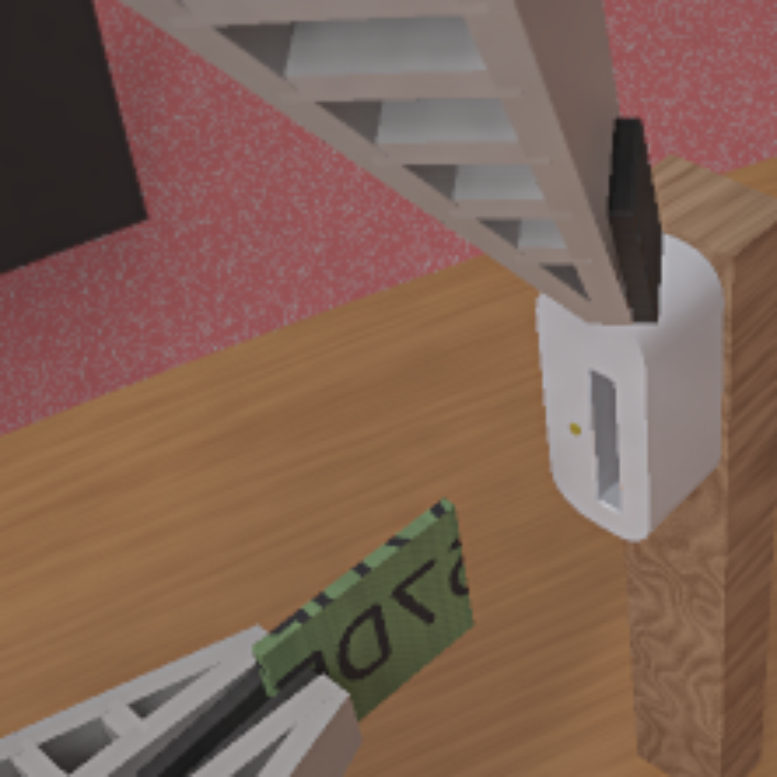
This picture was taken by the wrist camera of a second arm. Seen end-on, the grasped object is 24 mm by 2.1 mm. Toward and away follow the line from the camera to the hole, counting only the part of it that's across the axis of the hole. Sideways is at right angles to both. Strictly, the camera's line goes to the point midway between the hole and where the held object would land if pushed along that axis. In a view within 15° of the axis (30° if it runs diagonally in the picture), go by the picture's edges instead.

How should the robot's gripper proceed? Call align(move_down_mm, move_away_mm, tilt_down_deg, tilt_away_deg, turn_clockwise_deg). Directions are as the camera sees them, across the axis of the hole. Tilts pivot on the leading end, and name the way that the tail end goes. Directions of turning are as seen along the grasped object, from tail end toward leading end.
align(1.1, -0.3, 3, -1, 0)
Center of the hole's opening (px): [604, 444]
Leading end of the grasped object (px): [460, 563]
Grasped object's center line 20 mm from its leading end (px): [347, 654]
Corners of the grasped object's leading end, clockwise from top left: [444, 496], [456, 504], [475, 624], [464, 617]
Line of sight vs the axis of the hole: 58°
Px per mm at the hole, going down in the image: 7.1
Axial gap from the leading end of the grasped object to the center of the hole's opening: 28.7 mm
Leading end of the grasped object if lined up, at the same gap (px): [466, 569]
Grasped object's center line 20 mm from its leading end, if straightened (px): [354, 660]
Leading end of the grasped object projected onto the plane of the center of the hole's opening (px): [598, 439]
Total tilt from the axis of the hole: 3°
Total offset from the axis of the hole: 1.1 mm
